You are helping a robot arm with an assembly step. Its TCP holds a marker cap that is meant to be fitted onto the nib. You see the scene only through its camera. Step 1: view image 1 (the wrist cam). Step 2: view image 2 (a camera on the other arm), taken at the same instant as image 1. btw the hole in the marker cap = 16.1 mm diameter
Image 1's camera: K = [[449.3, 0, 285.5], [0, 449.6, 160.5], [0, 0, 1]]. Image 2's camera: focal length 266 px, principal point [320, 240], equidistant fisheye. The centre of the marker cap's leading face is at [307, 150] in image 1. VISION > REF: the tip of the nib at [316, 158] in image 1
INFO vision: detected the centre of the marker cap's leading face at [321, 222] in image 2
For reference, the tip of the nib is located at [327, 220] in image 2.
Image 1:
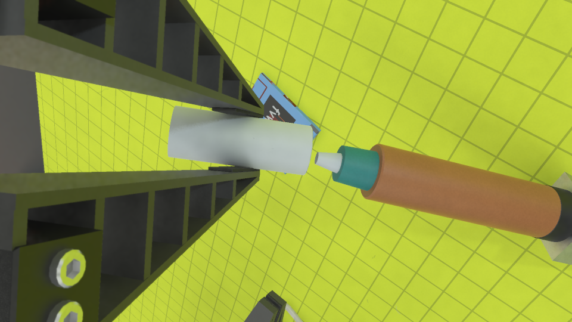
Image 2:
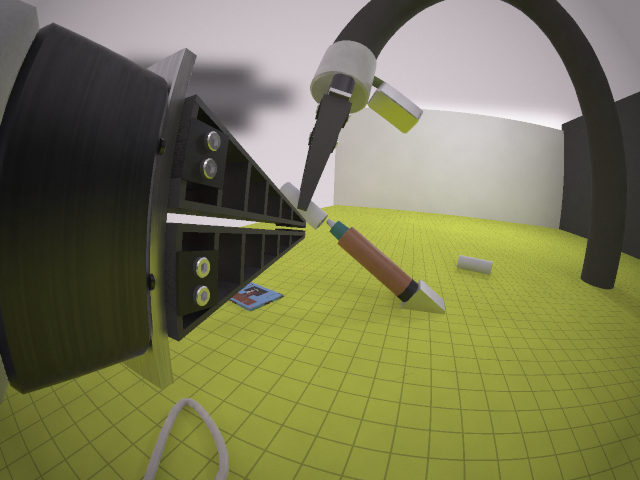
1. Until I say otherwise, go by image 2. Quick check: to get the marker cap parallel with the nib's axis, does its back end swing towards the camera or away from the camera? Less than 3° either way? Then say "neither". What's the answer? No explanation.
Away
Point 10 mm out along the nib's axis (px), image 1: [290, 151]
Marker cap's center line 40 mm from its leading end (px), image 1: [200, 135]
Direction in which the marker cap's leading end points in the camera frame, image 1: [0.98, 0.14, 0.14]
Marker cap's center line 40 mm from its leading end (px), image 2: [290, 195]
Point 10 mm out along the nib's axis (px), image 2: [319, 213]
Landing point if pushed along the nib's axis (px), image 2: [324, 224]
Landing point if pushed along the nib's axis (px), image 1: [314, 152]
